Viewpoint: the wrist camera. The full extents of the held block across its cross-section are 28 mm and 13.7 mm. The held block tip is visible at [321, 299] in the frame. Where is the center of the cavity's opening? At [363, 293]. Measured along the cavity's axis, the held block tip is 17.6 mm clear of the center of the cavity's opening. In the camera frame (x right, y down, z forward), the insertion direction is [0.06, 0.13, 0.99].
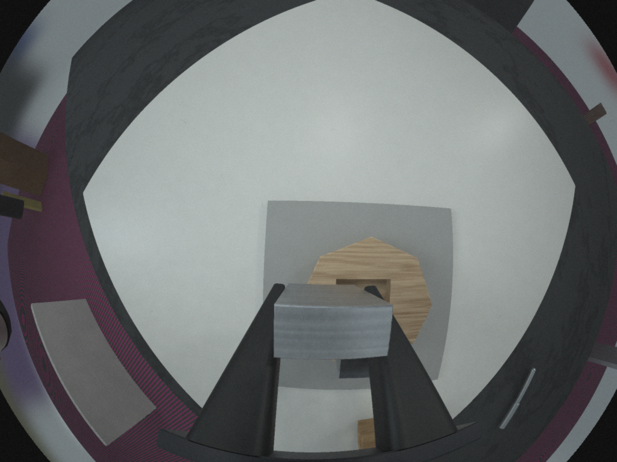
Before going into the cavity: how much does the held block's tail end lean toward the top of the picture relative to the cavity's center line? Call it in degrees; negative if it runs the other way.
0
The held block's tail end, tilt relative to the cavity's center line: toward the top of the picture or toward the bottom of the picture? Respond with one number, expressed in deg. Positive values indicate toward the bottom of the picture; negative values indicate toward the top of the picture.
0
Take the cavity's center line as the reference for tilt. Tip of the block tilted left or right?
Left
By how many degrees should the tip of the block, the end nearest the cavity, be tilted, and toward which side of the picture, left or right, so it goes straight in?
4° to the right
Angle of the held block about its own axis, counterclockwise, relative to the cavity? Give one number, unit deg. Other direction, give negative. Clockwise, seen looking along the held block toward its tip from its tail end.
0
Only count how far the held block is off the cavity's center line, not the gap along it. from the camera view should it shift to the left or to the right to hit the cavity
to the right
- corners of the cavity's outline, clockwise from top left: [336, 278], [390, 279], [389, 306], [334, 306]
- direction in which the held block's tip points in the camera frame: [-0.01, 0.13, 0.99]
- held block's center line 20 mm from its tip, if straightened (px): [320, 310]
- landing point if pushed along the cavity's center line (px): [321, 293]
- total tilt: 4°
